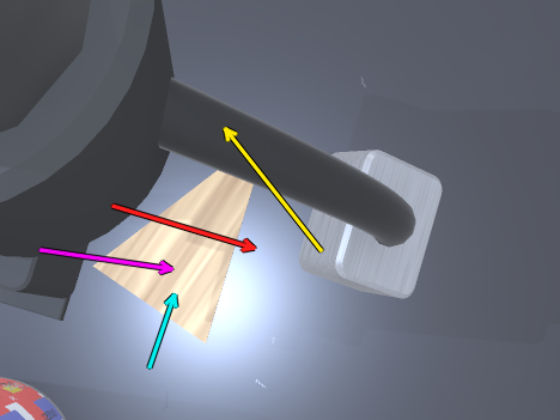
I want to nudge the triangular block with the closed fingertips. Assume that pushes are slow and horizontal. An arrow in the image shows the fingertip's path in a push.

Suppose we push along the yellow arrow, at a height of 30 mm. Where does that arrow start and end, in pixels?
From [320, 250] to [225, 129]

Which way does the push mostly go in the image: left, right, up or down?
up

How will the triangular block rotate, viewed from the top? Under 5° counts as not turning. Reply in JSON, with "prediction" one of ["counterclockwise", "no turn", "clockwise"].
{"prediction": "counterclockwise"}
